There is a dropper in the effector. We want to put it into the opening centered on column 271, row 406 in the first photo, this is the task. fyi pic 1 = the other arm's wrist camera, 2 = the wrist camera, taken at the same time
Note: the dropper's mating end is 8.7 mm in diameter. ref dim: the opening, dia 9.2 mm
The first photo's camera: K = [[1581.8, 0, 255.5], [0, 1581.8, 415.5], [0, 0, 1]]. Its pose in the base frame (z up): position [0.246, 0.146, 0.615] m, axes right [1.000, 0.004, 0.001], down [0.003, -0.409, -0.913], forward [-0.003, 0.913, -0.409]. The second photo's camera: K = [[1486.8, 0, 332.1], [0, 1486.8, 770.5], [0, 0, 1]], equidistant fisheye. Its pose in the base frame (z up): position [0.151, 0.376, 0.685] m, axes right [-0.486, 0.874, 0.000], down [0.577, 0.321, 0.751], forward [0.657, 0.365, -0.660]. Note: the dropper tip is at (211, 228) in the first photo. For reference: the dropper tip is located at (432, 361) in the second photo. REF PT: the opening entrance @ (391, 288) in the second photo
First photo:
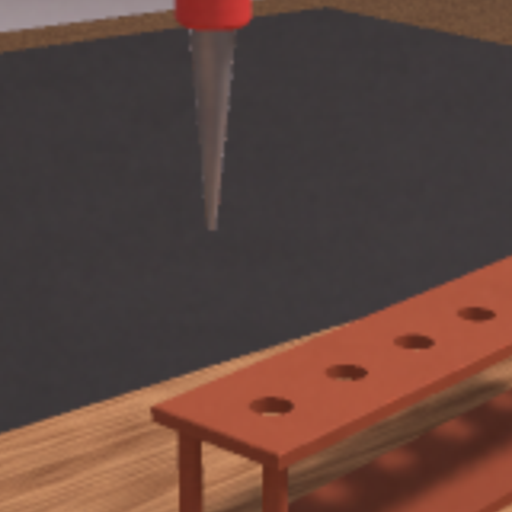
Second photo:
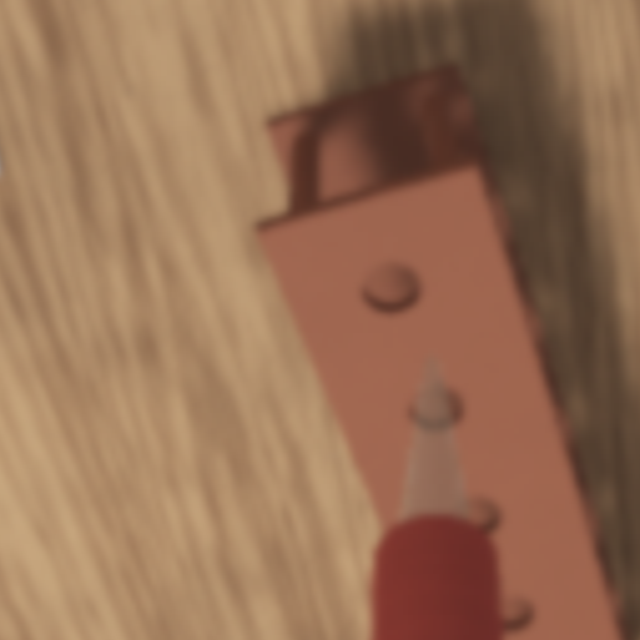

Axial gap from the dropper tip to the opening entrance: 38 mm
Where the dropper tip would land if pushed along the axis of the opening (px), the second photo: (418, 224)
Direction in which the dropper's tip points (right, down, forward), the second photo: [0.04, -0.75, 0.66]
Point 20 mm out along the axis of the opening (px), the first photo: (271, 313)
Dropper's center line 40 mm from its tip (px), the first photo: (212, 18)
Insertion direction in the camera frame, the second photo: [0.00, -0.75, 0.66]
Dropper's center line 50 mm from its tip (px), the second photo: (436, 626)
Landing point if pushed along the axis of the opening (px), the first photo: (213, 410)
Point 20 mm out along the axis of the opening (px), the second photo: (395, 358)
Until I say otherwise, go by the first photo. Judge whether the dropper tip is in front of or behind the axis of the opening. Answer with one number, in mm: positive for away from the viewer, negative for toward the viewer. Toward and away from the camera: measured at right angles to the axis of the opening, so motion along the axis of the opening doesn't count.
-2
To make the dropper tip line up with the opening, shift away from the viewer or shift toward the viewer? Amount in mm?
Away, 2 mm
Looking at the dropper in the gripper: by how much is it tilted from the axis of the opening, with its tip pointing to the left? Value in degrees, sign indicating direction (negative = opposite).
+1.1
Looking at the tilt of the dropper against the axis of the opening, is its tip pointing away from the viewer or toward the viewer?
Away
